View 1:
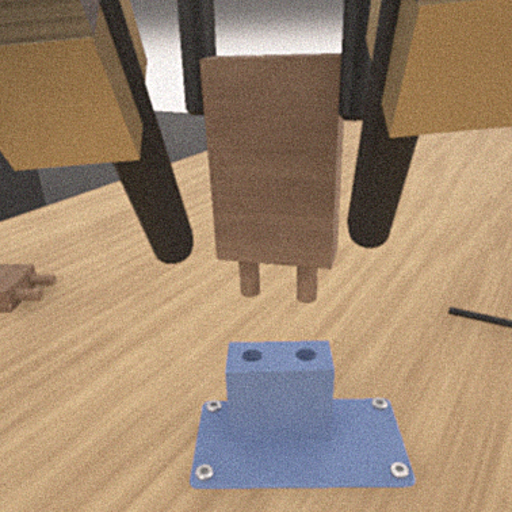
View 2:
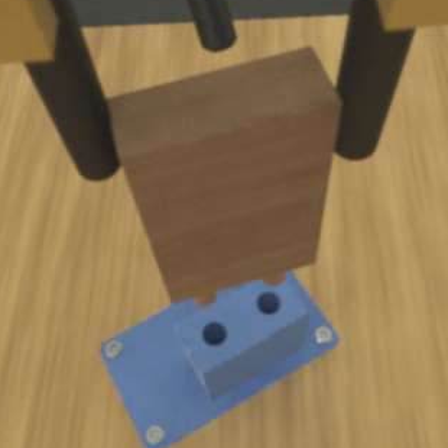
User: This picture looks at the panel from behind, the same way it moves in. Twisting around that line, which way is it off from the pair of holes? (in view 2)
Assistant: Clockwise.
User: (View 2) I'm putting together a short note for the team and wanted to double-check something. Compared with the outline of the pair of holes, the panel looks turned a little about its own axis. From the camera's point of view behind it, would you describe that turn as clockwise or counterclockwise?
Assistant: Clockwise
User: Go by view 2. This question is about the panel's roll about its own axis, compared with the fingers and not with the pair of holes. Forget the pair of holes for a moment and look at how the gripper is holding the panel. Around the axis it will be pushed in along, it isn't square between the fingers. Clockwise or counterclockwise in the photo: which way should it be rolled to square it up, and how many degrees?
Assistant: clockwise, 12 degrees
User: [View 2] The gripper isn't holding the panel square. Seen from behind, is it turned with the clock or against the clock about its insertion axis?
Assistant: It's turned against the clock.
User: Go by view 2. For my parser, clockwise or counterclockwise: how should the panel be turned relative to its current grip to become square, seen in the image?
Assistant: clockwise
